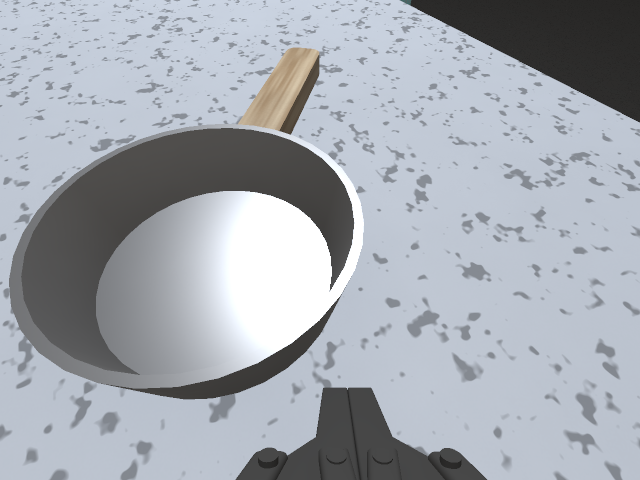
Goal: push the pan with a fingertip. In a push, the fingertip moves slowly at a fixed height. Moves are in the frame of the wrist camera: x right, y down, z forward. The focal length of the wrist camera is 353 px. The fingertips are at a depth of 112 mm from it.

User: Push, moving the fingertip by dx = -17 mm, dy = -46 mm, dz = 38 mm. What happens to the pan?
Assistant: It slides, and turns counterclockwise by about 15° (seen from above).

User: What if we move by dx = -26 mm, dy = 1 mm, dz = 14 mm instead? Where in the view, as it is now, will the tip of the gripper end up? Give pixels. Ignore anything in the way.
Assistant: (272, 387)

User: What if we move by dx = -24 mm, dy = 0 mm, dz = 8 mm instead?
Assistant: (275, 391)

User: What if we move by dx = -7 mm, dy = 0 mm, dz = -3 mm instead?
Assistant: (326, 406)
